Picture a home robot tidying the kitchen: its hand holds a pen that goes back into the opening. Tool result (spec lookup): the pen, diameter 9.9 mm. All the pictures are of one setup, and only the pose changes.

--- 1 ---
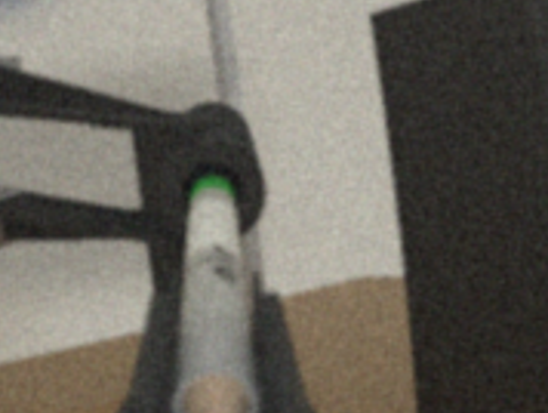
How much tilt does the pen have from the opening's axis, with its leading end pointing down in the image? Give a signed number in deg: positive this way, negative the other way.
0
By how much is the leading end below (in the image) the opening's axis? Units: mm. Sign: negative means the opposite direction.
-2.0
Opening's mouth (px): (212, 193)
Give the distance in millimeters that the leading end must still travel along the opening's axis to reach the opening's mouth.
Can't tell exactly from nearly end-on: probably 0 to 16 mm. A side view would help.

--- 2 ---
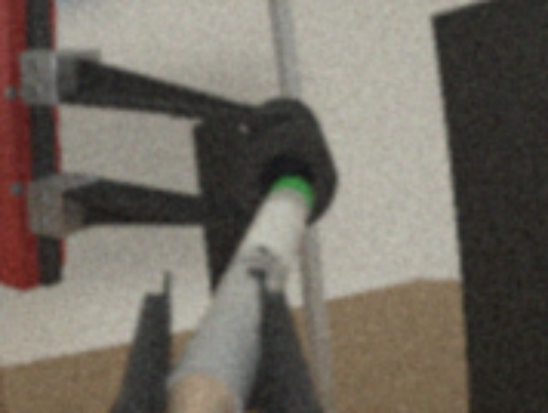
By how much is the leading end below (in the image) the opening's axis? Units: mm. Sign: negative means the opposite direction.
-2.1
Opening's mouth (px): (287, 181)
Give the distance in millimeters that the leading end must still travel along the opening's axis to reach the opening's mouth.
Can't tell exactly from nearly end-on: probably 8 to 30 mm. A side view would help.

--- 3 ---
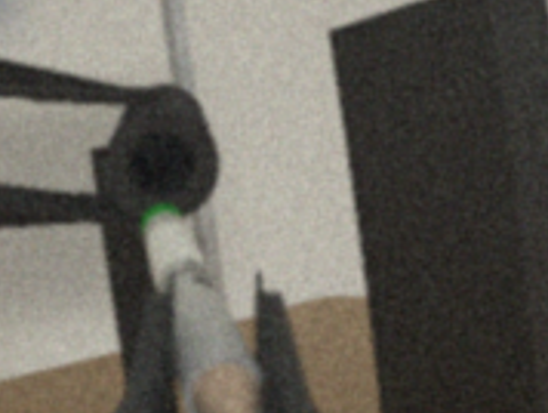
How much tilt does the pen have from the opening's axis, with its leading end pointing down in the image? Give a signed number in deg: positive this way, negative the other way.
3
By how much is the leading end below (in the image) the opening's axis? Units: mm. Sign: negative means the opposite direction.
13.8
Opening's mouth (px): (161, 166)
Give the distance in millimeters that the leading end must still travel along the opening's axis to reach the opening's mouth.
Can't tell exactly from nearly end-on: probably 0 to 5 mm. A side view would help.

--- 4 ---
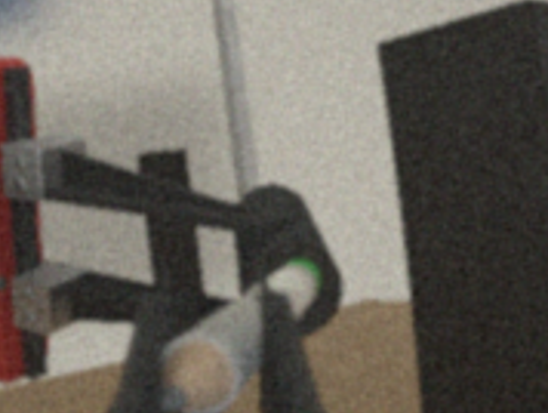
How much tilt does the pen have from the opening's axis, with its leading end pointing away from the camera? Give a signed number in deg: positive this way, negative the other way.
16
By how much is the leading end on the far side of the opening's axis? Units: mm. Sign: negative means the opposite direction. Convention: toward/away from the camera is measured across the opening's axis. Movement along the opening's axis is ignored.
-8.2
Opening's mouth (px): (291, 292)
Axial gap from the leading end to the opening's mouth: 16.5 mm

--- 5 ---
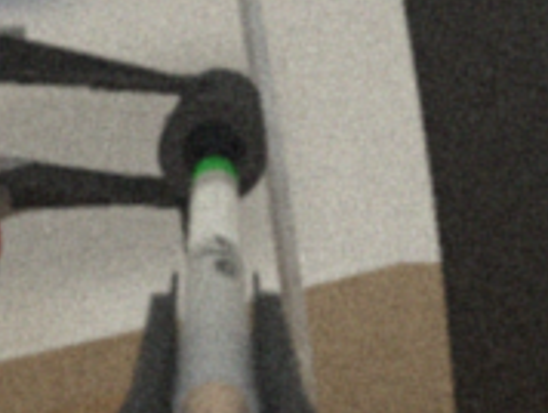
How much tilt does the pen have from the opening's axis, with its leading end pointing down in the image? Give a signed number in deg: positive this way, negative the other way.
-2
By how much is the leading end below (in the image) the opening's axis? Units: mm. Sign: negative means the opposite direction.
3.9
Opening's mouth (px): (212, 153)
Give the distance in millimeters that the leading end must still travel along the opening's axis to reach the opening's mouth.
Can't tell exactly from nearly end-on: probably 0 to 14 mm. A side view would help.

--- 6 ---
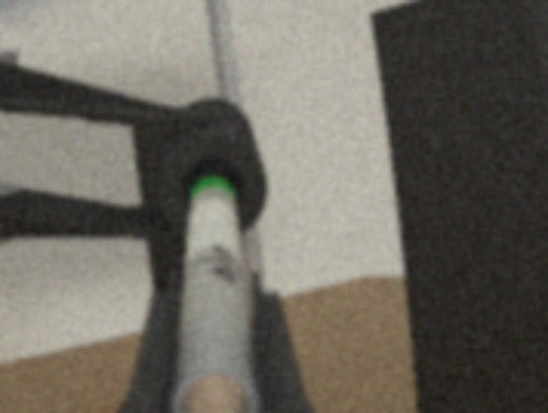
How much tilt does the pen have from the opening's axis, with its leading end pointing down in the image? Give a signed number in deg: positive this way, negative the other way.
0
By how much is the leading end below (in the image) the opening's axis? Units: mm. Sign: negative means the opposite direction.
0.0
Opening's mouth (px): (212, 189)
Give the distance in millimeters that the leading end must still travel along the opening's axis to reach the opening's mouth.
Can't tell exactly from nearly end-on: probably 0 to 12 mm. A side view would help.

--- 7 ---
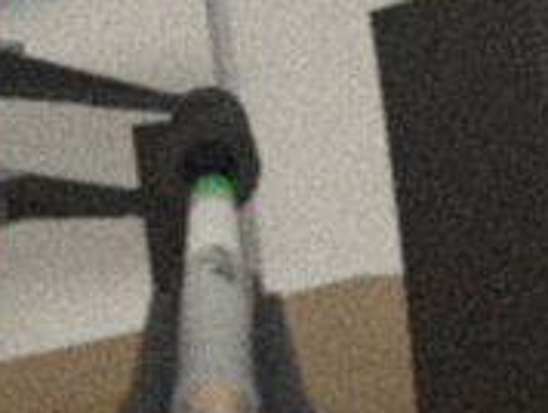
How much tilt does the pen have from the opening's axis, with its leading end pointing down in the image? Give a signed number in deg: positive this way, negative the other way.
0
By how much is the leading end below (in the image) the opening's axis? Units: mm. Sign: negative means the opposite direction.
1.9
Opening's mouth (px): (208, 169)
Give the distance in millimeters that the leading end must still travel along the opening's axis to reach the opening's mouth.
Can't tell exactly from nearly end-on: probably 4 to 26 mm. A side view would help.

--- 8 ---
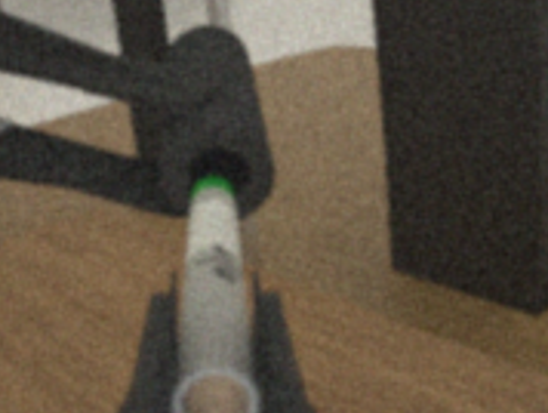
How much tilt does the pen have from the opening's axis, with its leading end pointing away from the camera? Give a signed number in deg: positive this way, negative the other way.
17
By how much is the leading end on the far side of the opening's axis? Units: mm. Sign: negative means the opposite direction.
2.3
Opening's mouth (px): (218, 177)
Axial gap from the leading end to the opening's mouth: 4.7 mm
